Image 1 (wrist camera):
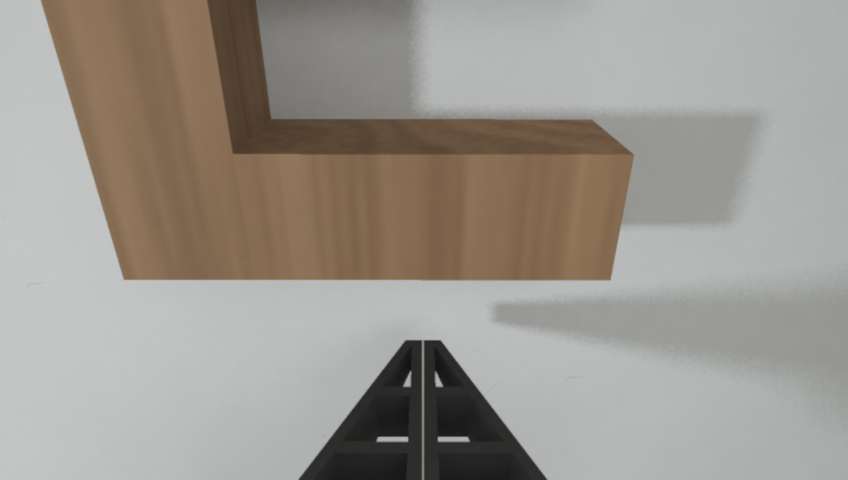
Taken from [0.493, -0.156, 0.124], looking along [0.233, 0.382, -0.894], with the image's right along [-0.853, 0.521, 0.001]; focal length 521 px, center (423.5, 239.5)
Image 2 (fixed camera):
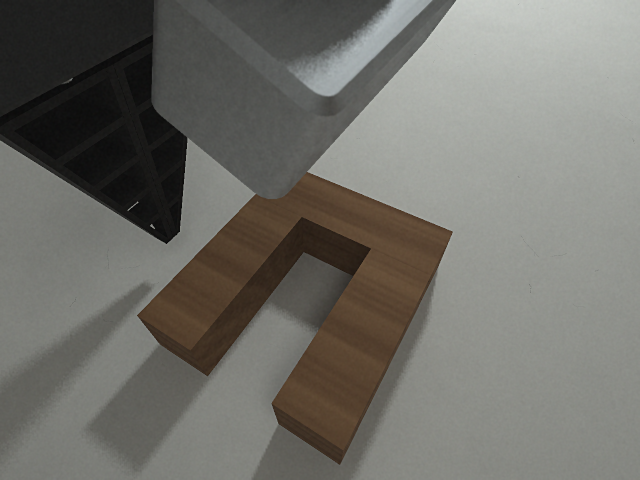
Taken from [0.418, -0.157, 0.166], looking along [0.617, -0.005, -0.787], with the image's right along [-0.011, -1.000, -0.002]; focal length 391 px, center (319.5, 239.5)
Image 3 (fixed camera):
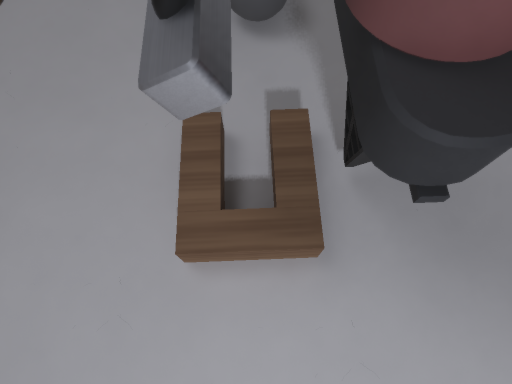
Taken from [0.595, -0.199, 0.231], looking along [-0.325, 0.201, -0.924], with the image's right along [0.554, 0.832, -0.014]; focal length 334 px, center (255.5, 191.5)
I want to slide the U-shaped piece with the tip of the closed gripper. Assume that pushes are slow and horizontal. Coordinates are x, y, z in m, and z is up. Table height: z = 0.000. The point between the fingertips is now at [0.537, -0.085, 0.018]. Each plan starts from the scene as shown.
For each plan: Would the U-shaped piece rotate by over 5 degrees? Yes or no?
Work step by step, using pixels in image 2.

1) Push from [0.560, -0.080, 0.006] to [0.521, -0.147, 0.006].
Center of mass: [314, 278]
Path: [176, 217] to [296, 275]
Looking along the push, its line passes 0.001 m left of the center of mass.
That leaves almost no lever to turn it.
Answer: No

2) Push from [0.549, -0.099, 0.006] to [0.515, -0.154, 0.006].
Center of mass: [314, 278]
Path: [206, 232] to [311, 286]
The line of the push goes through the center of mass.
That leaves almost no lever to turn it.
Answer: No

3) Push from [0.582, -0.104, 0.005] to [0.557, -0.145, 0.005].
Center of mass: [314, 278]
Path: [226, 189] to [295, 221]
Looking along the push, its line passes 0.031 m left of the center of mass.
Pushing on the left turns it clockwise.
Answer: Yes

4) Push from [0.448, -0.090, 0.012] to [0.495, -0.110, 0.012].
Center of mass: [314, 278]
Path: [131, 440] to [210, 320]
Looking along the push, its line passes 0.034 m left of the center of mass.
Pushing on the left turns it clockwise.
Answer: Yes

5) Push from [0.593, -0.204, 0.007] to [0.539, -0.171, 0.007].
Center of mass: [314, 278]
Path: [395, 172] to [344, 244]
The line of the push goes through the center of mass.
That leaves almost no lever to turn it.
Answer: No

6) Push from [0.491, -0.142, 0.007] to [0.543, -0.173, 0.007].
Center of mass: [314, 278]
Path: [282, 331] to [348, 237]
The line of the push goes through the center of mass.
That leaves almost no lever to turn it.
Answer: No
